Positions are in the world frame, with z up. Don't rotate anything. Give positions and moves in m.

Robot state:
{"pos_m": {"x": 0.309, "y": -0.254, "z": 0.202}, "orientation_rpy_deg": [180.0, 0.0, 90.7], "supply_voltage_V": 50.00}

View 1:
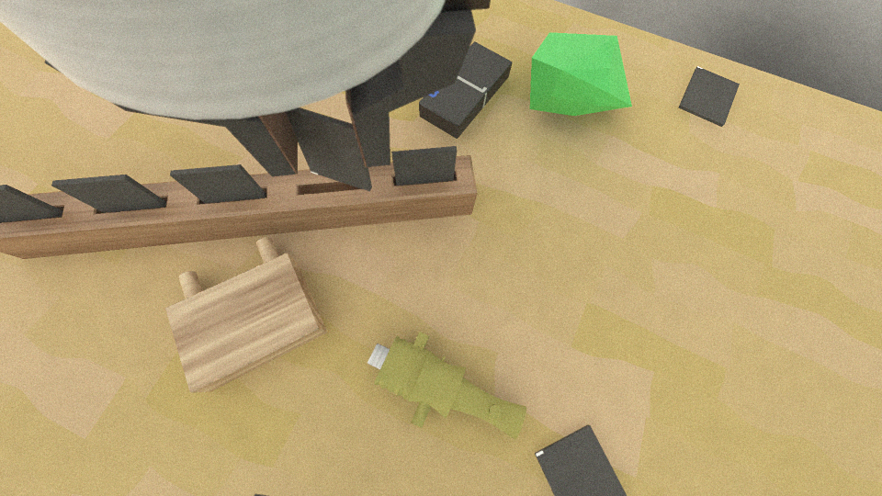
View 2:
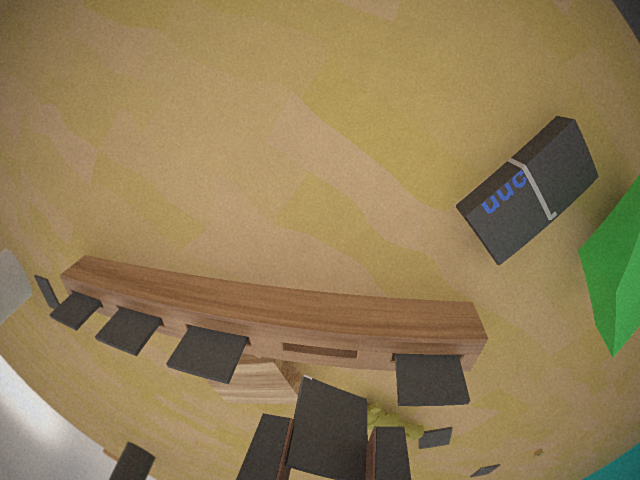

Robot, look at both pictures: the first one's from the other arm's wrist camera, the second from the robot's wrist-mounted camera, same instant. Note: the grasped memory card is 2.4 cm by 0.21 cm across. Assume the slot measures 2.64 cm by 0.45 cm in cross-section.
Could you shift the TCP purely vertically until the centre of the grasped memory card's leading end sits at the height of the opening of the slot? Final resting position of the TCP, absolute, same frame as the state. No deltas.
{"x": 0.309, "y": -0.254, "z": 0.190}

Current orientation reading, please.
[180.0, 0.0, 90.7]

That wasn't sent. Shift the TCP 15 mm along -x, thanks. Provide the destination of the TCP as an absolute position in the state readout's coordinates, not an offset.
{"x": 0.294, "y": -0.254, "z": 0.202}
